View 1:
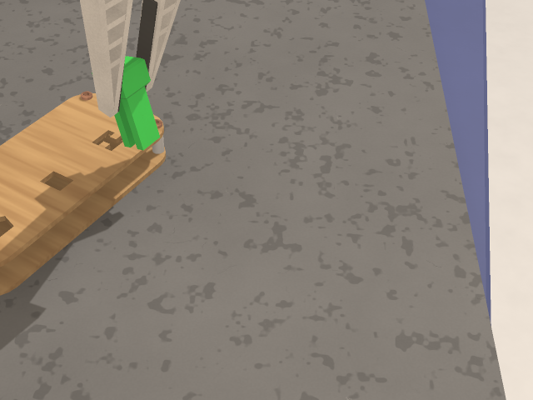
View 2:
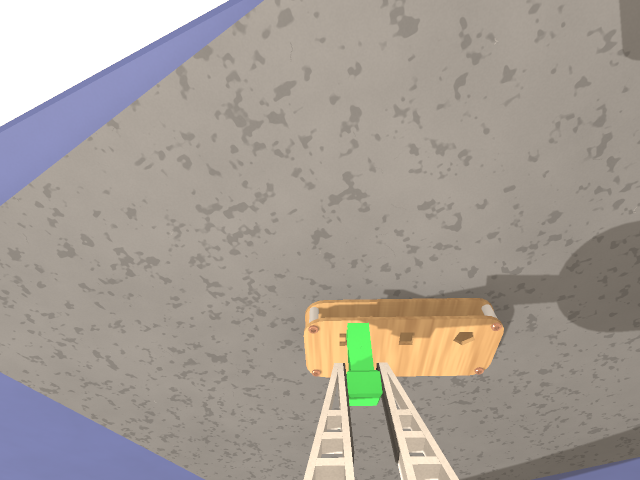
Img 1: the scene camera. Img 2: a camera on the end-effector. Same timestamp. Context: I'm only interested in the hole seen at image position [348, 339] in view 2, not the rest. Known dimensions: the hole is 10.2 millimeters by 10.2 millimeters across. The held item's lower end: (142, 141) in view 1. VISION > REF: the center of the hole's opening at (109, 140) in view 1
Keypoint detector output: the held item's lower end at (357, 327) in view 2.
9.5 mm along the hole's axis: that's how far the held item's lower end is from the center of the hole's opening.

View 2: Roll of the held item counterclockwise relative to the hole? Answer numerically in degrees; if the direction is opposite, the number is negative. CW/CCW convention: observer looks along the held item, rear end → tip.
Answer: -2.0

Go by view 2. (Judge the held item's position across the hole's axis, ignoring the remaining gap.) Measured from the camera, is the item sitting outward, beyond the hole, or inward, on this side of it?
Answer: Inward

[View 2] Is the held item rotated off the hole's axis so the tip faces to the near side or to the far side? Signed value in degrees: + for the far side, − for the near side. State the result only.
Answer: -13.8
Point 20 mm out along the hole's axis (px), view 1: (104, 98)
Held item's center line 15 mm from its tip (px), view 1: (131, 107)
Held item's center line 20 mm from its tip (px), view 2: (360, 369)
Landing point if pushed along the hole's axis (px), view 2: (355, 313)
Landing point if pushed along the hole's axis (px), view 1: (144, 161)
